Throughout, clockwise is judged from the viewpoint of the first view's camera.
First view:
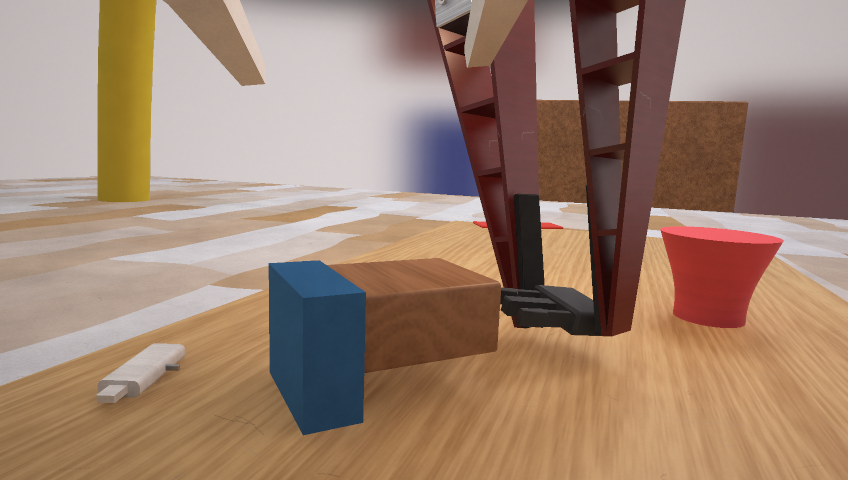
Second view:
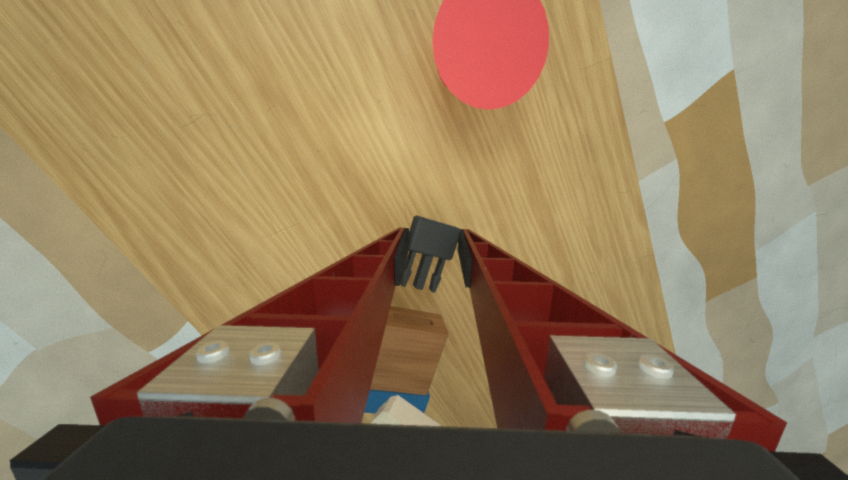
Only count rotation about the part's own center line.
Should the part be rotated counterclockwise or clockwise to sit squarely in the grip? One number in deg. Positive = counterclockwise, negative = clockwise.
22
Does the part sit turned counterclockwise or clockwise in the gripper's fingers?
clockwise
